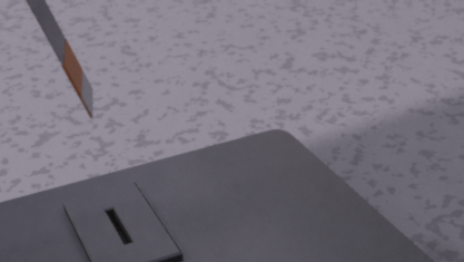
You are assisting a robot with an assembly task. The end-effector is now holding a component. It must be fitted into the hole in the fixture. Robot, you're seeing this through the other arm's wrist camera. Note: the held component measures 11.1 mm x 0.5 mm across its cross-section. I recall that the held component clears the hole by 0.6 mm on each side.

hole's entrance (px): (119, 225)
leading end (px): (91, 102)
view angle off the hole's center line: 53°
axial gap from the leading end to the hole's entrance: 23.5 mm
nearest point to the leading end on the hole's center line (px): (101, 115)
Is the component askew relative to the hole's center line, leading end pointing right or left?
right
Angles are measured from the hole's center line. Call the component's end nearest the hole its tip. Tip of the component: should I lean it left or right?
Left.
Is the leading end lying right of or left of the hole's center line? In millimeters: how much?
left, 1.3 mm
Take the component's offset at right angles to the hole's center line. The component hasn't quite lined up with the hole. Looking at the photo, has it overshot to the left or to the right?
It has overshot to the left.
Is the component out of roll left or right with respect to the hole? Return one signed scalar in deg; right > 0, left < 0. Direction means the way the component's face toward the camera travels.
-16
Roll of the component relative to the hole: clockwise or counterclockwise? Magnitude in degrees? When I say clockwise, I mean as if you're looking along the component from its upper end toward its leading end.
clockwise, 16°
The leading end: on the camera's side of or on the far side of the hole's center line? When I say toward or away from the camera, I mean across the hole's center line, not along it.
far side
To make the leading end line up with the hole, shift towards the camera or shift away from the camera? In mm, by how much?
towards, 5.3 mm
